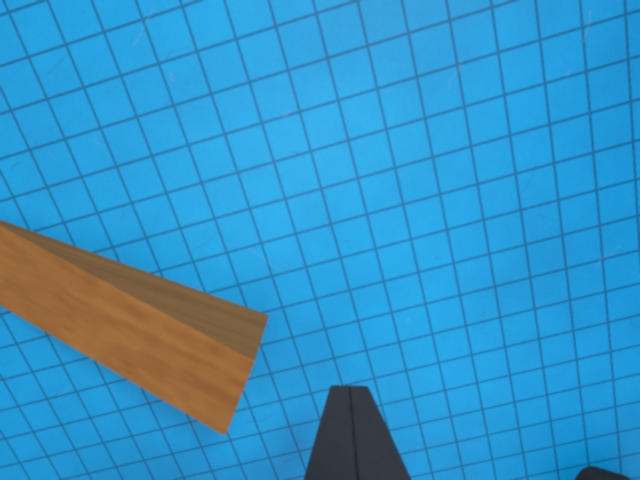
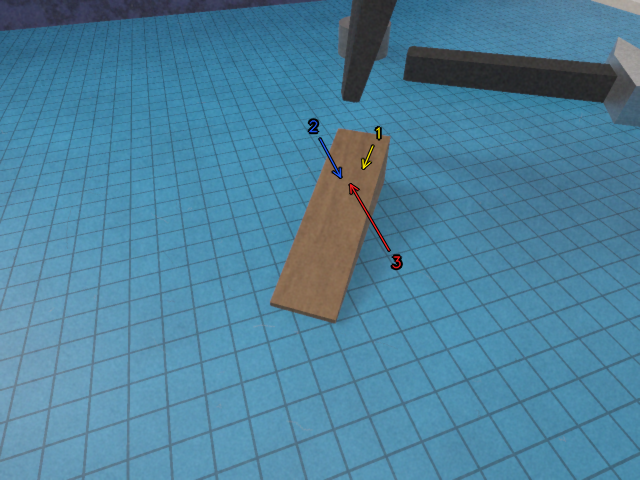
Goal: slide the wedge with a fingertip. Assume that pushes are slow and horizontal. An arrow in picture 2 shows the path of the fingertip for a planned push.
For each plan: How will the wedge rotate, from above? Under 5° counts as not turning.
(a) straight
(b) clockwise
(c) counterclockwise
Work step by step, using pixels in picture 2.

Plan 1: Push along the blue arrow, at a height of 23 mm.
Center of mass: (344, 201)
Path: (320, 138) to (340, 177)
Looking along the push, its line passes 1 mm right of the center of mass.
The fingertip meets that side 57° from head-on, so it slides along it, and the force ends up left of the center of mass.
That turns it clockwise.
Answer: b
